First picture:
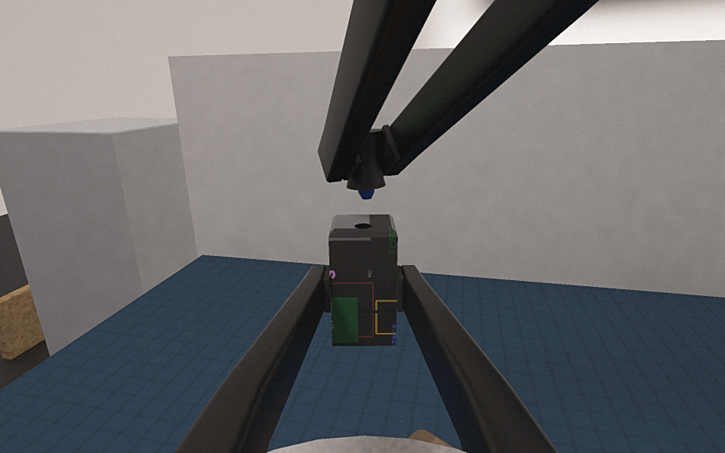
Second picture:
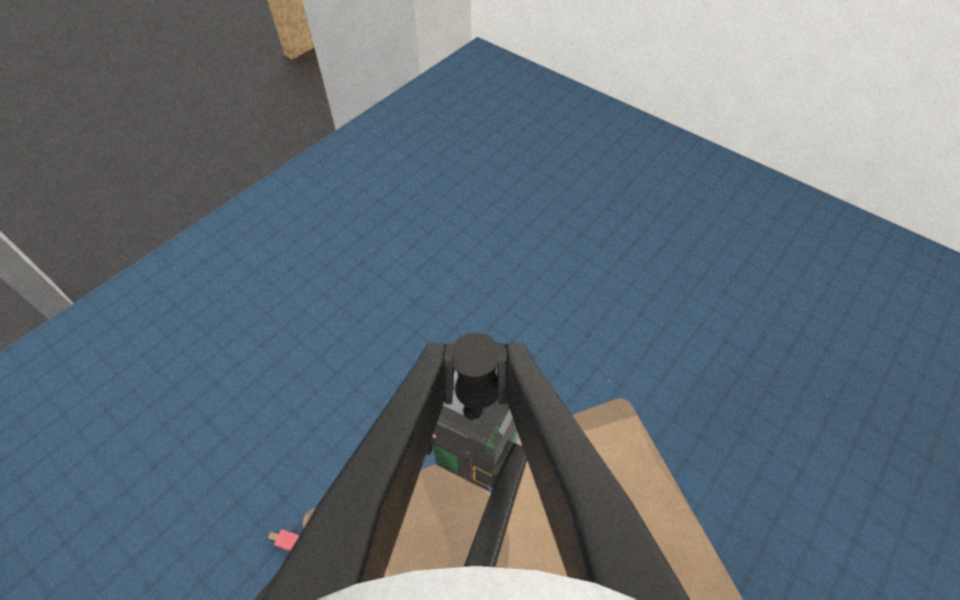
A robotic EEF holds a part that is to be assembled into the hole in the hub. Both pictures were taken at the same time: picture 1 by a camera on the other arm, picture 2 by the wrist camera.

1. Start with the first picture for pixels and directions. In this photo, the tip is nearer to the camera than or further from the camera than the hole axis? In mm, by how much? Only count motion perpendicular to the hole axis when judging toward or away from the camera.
1 mm further
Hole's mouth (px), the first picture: (363, 225)
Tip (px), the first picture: (366, 198)
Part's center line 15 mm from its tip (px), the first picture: (364, 160)
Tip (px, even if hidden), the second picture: (478, 395)
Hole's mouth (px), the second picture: (472, 410)
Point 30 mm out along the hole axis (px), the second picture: (472, 369)
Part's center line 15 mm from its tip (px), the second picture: (476, 372)
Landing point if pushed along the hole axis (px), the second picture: (478, 409)
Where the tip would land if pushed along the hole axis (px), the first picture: (367, 224)
